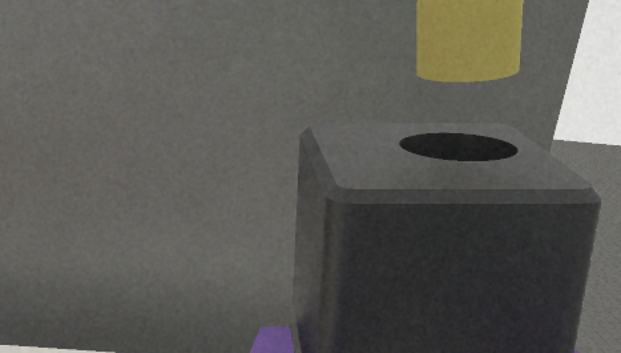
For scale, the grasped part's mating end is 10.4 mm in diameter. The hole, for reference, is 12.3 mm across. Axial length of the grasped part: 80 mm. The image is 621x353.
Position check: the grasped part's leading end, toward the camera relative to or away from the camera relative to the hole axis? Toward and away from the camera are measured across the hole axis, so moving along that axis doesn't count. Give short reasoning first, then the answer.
Tip at (467, 71), hole at (457, 146)
Gap along the axis ≈ 7.4 mm
Pushed straight in, it lands at (459, 140)
Its miss has a component of 5.7 px away from the camera
Scale that way ≈ 2.21 px/mm
Offset = 5.7 / 2.21 = 2.6 mm
=> away

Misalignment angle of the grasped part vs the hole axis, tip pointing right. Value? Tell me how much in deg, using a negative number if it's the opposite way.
5

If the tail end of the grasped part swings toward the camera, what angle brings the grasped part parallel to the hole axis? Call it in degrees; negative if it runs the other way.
-2
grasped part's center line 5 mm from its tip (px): (468, 22)
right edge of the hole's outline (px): (518, 150)
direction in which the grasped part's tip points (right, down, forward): [0.09, 0.90, 0.42]
